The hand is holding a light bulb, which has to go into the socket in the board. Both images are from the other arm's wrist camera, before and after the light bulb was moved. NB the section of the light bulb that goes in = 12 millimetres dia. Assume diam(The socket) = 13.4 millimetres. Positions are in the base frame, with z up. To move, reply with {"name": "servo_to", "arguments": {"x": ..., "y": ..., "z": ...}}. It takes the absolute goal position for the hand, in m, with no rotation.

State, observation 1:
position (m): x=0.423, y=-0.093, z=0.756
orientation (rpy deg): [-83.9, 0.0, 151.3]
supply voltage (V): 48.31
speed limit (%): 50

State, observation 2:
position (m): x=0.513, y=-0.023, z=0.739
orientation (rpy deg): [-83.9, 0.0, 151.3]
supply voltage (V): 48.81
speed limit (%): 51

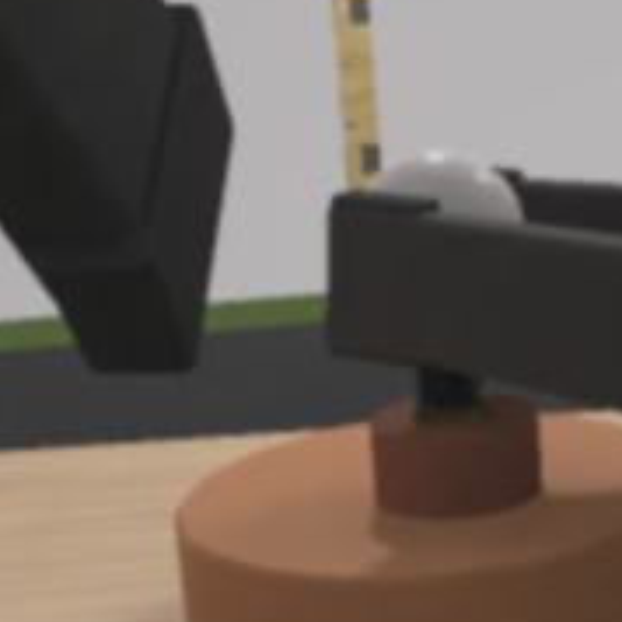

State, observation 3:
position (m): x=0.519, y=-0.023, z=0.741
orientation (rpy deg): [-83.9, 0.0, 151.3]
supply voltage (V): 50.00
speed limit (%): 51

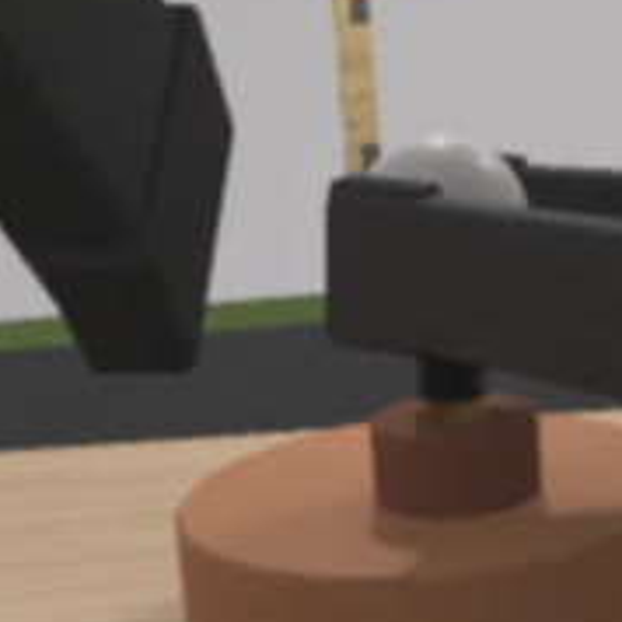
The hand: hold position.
{"name": "servo_to", "arguments": {"x": 0.519, "y": -0.023, "z": 0.741}}

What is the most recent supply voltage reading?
50.00 V
